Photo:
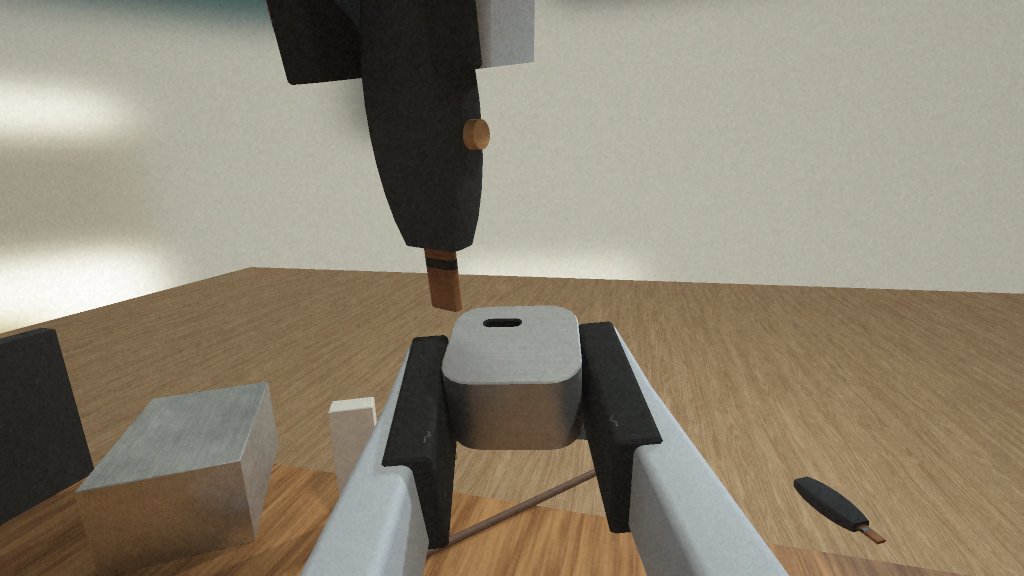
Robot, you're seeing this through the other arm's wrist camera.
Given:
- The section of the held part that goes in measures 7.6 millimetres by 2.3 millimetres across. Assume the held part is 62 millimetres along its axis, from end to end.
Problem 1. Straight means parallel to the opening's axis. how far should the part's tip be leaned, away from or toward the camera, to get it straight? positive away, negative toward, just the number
+6°
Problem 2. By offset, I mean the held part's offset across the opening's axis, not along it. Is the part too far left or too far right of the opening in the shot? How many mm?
Left, 11.4 mm
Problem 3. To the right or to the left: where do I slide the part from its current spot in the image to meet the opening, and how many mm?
To the right, 11.4 mm
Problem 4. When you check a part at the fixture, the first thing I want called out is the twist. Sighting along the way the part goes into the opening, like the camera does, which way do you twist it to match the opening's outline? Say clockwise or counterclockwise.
counterclockwise
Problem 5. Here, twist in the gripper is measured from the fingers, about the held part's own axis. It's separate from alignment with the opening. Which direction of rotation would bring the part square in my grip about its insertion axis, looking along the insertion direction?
Counterclockwise
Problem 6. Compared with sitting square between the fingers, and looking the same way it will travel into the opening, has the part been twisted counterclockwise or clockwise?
clockwise
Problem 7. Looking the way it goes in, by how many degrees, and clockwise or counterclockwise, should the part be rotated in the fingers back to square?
It should be rotated 9° counterclockwise back to square.
